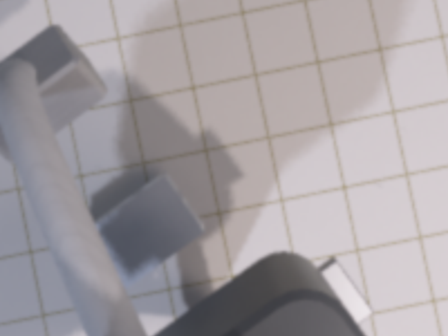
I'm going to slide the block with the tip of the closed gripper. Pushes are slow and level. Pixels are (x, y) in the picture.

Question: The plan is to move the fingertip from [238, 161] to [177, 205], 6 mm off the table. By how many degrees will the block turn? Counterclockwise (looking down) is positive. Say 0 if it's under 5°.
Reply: 0
